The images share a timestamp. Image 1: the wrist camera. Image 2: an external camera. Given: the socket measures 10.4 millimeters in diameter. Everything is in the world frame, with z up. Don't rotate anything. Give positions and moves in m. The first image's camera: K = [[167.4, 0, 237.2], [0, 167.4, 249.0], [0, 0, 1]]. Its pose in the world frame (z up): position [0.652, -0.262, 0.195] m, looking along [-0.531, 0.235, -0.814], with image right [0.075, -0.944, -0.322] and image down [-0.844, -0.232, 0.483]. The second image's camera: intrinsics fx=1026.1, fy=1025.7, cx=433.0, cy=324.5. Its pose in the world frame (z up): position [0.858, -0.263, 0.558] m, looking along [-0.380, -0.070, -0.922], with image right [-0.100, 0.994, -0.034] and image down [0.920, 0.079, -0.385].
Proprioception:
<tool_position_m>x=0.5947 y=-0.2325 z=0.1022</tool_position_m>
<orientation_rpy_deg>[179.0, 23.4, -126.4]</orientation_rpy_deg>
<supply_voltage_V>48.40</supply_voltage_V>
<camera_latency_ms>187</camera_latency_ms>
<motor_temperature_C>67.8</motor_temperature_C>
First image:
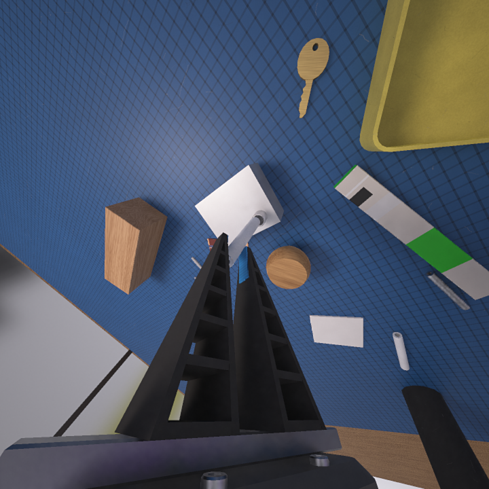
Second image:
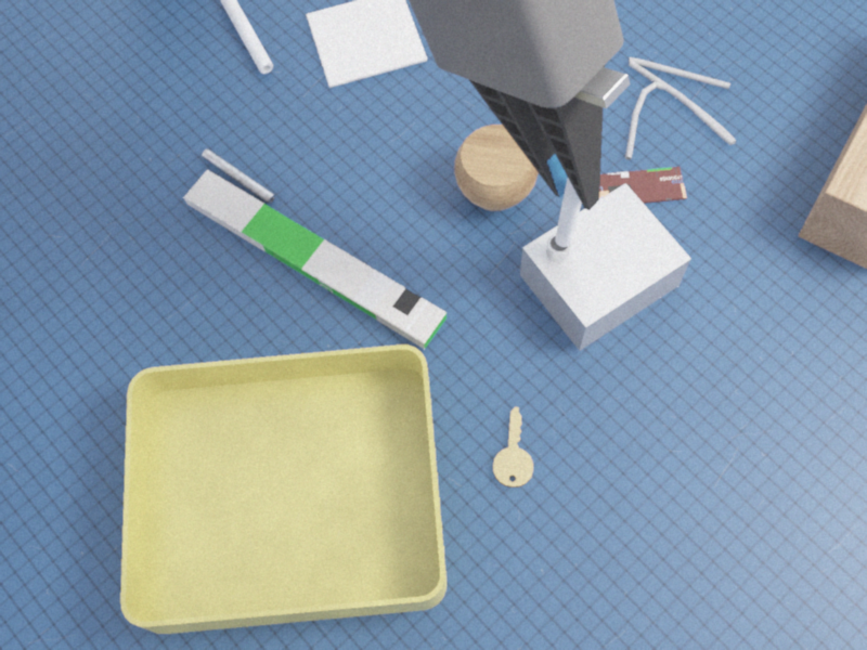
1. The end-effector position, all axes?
x=0.5947 y=-0.2325 z=0.1022

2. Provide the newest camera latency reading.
187 ms

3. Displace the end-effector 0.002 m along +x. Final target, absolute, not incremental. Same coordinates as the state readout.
x=0.5967 y=-0.2325 z=0.1022
